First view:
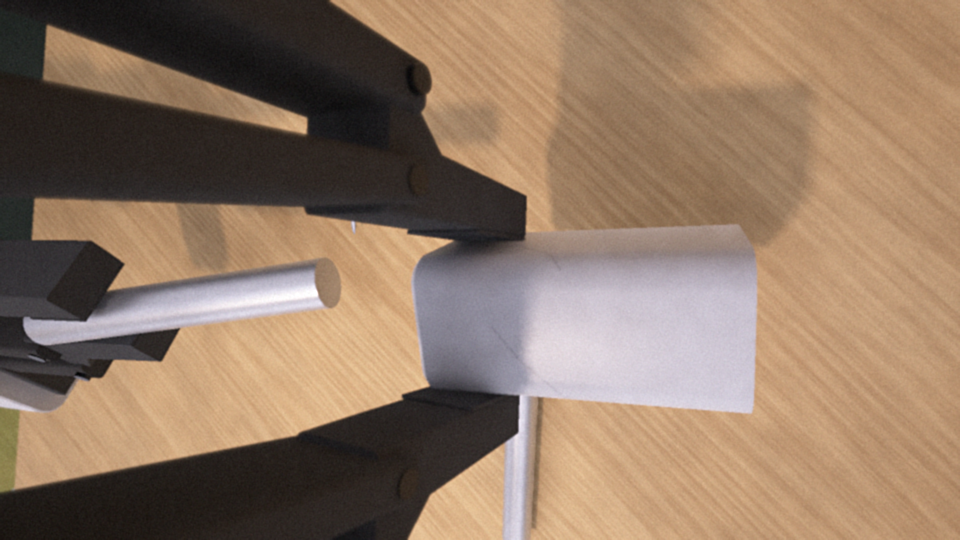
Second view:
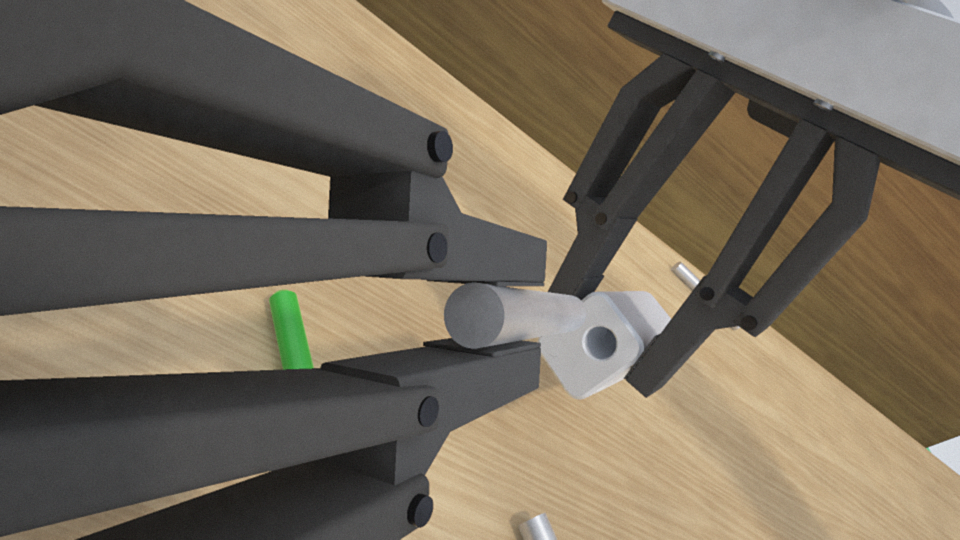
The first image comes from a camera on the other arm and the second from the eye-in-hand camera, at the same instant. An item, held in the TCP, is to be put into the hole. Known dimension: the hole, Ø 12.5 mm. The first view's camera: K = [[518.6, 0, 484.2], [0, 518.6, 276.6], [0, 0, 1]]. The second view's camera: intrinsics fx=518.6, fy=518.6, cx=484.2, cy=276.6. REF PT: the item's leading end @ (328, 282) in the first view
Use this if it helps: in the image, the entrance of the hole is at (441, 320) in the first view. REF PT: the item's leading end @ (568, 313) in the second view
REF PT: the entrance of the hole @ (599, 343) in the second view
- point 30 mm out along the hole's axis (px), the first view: (335, 317)
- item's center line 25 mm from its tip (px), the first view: (237, 295)
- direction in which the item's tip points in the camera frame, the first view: [0.97, -0.13, -0.21]
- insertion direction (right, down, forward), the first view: [0.93, -0.01, -0.36]
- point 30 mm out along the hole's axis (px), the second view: (568, 351)
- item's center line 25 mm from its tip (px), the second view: (550, 313)
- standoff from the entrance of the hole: 25.5 mm
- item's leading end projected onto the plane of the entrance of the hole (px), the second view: (594, 310)
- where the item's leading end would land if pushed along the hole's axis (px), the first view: (424, 282)
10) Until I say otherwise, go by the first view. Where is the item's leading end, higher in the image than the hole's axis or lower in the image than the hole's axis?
higher
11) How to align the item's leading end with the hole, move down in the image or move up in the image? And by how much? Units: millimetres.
8.5 mm down
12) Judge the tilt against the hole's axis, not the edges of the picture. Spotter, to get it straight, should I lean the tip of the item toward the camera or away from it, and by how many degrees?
Toward the camera, 8°
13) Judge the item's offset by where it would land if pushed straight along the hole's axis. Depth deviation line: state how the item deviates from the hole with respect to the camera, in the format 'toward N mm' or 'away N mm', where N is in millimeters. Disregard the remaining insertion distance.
toward 8.9 mm
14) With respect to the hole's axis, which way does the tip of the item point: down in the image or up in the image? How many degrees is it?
8° up
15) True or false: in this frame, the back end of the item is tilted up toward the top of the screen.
False
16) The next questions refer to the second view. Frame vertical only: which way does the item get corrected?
Toward the bottom
